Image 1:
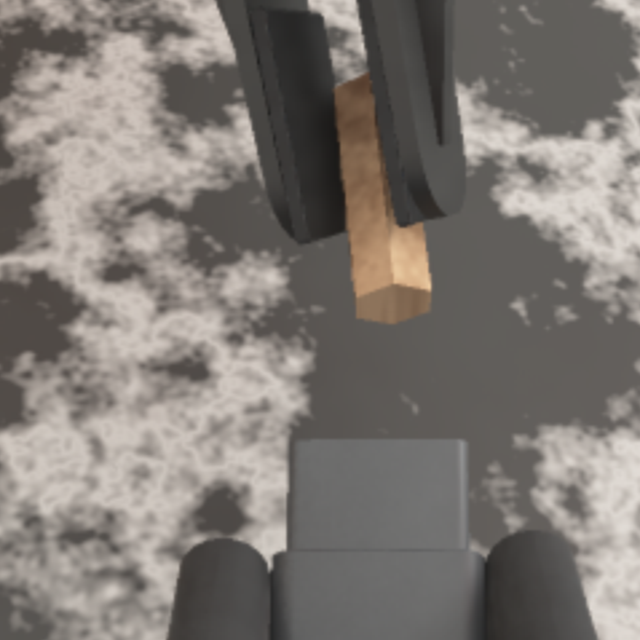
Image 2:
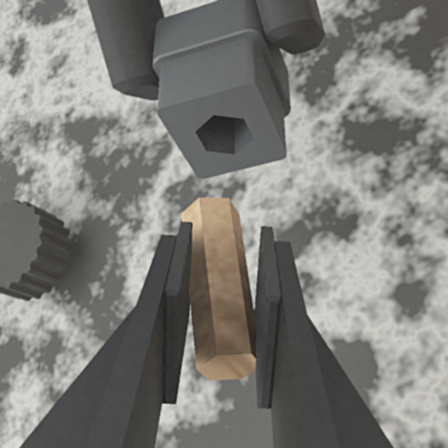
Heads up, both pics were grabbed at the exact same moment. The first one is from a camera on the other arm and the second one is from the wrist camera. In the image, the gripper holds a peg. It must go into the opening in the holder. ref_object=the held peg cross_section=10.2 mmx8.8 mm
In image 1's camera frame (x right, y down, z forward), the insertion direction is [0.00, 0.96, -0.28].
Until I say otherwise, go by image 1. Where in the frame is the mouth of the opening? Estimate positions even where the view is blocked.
[378, 469]

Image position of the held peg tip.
[393, 304]

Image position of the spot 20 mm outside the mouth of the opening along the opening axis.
[378, 311]

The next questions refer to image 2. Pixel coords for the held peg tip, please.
[210, 214]

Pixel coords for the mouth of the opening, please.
[224, 135]

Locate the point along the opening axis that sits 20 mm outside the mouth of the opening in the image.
[224, 219]

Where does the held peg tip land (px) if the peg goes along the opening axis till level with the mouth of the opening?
[211, 130]

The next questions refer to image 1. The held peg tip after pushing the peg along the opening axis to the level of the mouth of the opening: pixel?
[394, 463]

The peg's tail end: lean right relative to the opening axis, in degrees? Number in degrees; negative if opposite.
-6

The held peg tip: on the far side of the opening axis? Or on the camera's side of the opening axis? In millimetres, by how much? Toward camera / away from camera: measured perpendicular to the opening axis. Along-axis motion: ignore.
2 mm to the camera's side

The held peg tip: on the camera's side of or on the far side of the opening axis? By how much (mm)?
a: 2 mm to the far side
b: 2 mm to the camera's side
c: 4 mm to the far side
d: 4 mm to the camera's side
b

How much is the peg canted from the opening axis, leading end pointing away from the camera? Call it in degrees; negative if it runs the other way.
-2

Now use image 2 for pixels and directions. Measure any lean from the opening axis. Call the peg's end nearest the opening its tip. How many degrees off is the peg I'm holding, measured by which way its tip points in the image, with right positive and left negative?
-6°

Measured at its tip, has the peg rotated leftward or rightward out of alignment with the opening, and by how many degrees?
Leftward, 6°
